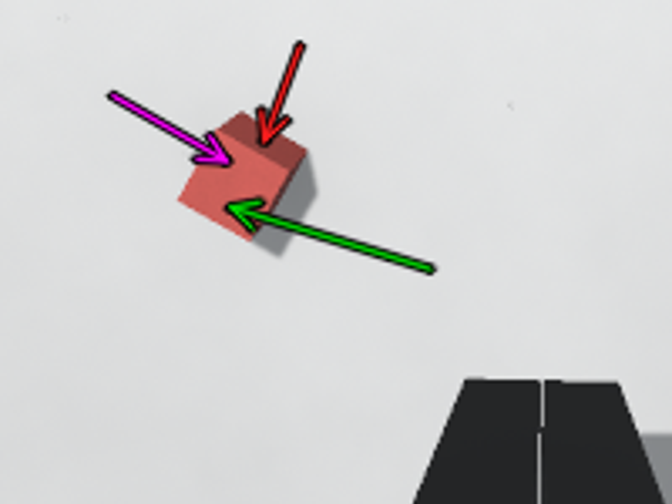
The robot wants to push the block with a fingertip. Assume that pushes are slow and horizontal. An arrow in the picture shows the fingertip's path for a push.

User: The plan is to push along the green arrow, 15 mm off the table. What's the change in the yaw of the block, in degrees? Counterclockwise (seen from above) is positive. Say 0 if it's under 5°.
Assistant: -59
